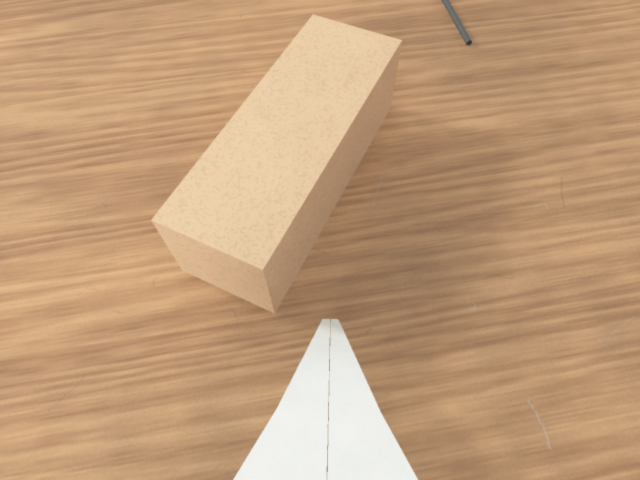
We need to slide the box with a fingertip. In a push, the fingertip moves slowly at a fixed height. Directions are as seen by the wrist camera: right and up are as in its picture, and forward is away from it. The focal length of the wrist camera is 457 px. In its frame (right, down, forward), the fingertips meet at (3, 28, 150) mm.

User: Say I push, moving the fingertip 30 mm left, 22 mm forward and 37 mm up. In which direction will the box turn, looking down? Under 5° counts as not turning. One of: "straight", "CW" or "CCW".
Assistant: CW

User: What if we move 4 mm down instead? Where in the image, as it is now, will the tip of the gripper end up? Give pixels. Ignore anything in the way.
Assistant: (330, 339)

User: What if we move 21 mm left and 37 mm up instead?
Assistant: (266, 212)
